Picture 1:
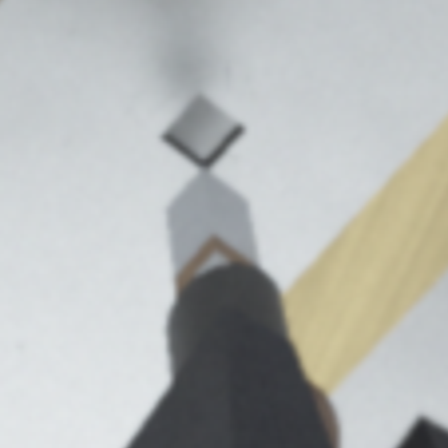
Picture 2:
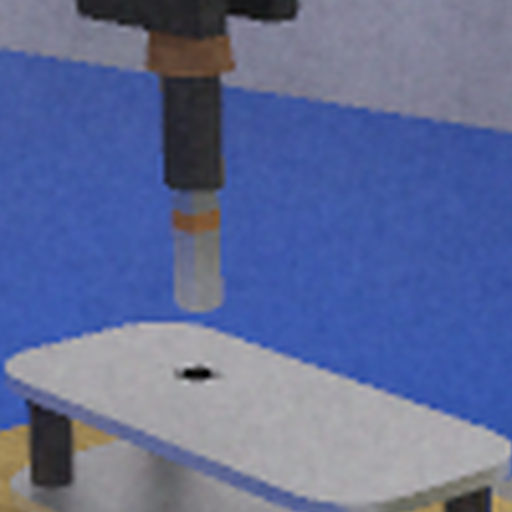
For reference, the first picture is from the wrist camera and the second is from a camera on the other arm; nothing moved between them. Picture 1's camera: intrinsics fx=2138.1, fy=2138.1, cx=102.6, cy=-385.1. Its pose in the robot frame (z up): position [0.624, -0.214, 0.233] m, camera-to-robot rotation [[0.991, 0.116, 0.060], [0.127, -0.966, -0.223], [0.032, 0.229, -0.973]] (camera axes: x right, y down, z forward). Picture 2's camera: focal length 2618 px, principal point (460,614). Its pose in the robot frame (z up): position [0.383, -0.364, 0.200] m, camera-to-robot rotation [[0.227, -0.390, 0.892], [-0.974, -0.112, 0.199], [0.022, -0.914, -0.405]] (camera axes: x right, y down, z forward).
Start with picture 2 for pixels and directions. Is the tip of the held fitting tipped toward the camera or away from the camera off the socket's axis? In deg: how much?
0 degrees

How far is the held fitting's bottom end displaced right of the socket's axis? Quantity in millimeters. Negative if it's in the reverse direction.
+0.3

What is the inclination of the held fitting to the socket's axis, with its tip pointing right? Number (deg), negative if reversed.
+1

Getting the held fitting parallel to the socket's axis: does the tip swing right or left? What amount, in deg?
1 degree left
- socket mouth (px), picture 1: (202,133)
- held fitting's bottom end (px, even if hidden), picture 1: (205,198)
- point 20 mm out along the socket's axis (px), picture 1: (231,301)
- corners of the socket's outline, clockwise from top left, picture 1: (199,92), (247,128), (206,174), (158,137)
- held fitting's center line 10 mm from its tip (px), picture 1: (218,283)
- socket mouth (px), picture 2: (197,374)
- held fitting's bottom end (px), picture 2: (199,307)
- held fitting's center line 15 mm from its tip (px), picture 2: (193,171)
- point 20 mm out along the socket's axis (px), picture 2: (193,195)
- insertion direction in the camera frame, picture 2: [-0.02, 0.91, 0.41]
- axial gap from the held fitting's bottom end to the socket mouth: 7.7 mm
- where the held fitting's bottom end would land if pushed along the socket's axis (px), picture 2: (200,375)
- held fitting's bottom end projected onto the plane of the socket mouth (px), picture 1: (196,139)
